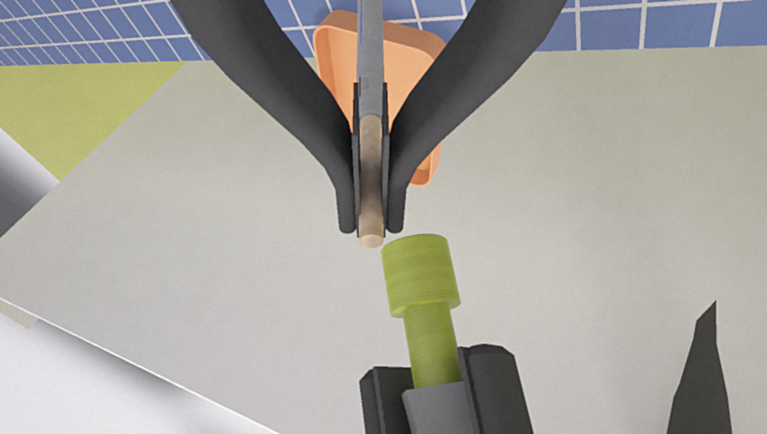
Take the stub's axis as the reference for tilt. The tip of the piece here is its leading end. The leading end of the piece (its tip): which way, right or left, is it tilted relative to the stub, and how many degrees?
Left, 7.1°
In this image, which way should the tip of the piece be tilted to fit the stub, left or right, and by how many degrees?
Right, 7.1 degrees
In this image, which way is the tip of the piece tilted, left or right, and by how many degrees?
Left, 7.1 degrees
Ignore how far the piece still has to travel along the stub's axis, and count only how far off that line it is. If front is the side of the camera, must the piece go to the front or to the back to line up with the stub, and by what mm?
To the back, 3.4 mm.
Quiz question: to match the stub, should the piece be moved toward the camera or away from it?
Away from it
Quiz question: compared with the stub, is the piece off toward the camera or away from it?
Toward it
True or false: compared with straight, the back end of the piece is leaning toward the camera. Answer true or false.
false
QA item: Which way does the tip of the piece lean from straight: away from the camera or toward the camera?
The tip leans 12.4° toward the camera.
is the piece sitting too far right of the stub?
yes
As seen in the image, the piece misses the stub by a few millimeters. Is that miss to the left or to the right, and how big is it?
To the right, 9.8 mm
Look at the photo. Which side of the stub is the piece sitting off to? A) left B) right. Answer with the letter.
B
